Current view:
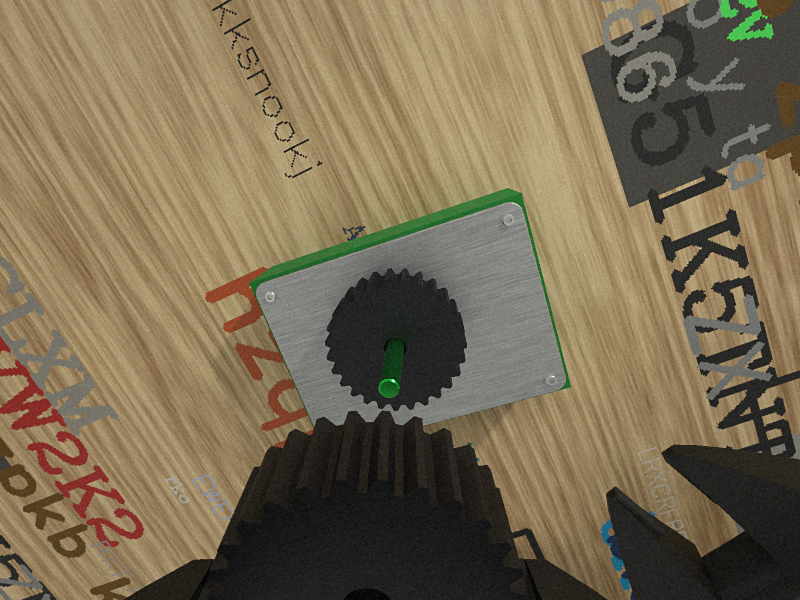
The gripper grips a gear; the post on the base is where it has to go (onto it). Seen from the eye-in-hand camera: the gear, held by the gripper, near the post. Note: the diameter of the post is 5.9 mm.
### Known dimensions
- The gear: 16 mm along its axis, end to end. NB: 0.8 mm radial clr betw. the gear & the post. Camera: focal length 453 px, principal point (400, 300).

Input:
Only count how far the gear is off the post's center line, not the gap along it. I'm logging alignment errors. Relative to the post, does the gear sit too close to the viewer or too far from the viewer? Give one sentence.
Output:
It sits too far from the viewer.

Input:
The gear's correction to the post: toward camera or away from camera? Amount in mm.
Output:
Toward camera, 2.6 mm.

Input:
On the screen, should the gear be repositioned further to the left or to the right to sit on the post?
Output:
It should be repositioned further to the left.

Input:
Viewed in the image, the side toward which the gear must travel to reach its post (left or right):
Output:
Left

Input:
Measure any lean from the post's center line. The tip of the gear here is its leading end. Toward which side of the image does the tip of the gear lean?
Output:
Left

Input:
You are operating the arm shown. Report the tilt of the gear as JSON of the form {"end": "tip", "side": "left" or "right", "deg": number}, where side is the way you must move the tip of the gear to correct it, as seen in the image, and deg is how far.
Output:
{"end": "tip", "side": "right", "deg": 3}

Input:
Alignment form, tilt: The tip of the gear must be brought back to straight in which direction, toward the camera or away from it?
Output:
The tip must be brought back 2° away from the camera.

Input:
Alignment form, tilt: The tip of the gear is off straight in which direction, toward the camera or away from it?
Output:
The tip is off straight by 2° toward the camera.
